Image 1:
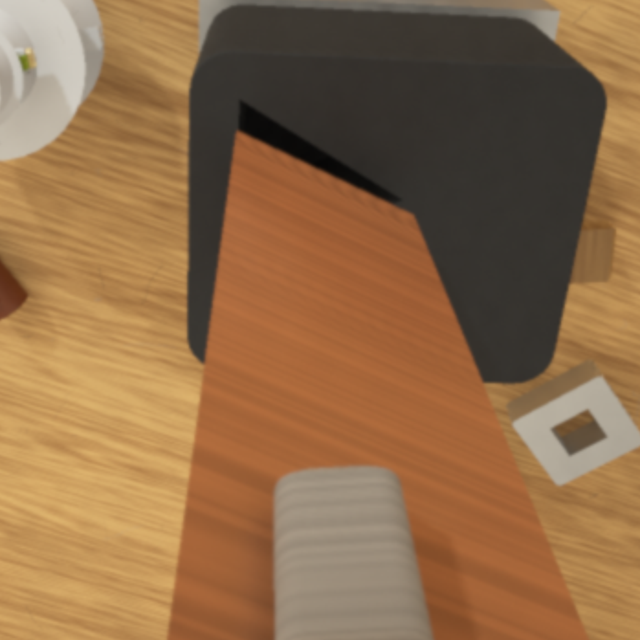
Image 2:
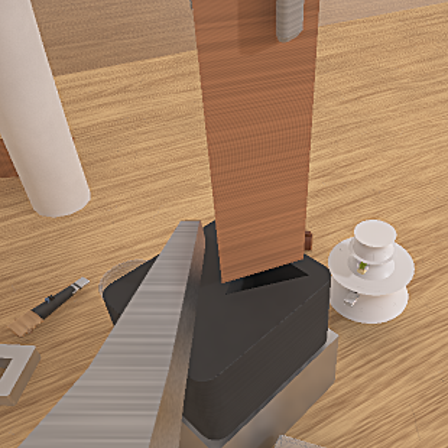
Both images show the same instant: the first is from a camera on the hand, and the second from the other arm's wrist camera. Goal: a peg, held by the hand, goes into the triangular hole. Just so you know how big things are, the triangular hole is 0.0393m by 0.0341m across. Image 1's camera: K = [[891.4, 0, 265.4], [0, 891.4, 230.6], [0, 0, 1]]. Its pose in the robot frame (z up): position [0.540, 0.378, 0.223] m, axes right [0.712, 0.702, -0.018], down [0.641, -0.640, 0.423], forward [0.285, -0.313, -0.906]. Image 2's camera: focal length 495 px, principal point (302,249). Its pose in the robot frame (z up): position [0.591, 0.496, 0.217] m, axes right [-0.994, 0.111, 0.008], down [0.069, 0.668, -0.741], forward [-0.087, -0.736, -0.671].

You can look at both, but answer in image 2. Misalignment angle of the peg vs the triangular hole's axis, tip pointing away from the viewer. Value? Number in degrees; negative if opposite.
3
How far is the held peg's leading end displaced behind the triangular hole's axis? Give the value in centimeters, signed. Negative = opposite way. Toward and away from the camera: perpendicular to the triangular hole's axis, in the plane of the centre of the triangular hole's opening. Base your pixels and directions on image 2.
0.03
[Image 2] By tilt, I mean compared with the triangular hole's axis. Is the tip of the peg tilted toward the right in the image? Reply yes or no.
no
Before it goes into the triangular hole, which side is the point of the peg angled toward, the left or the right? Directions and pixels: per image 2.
It's angled toward the left.
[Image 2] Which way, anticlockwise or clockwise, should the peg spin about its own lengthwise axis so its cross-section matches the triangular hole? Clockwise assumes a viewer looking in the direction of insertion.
Clockwise
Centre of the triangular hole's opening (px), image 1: (291,194)
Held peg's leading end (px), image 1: (300,221)
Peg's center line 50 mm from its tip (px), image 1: (310,347)
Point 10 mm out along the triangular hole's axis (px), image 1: (292,214)
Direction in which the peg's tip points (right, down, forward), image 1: [0.01, -0.37, 0.93]
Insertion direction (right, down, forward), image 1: [0.02, -0.42, 0.91]
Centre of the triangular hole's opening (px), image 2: (261,268)
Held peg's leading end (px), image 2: (255,254)
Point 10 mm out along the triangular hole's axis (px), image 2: (260,252)
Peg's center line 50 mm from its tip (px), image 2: (251,162)
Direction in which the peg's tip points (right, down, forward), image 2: [-0.04, 0.71, 0.70]
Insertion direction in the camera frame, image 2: [-0.01, 0.74, 0.67]
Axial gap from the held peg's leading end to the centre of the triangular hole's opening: 0.88 cm
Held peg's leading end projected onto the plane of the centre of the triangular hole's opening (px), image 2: (256,267)
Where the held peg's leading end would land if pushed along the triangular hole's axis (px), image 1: (299,203)
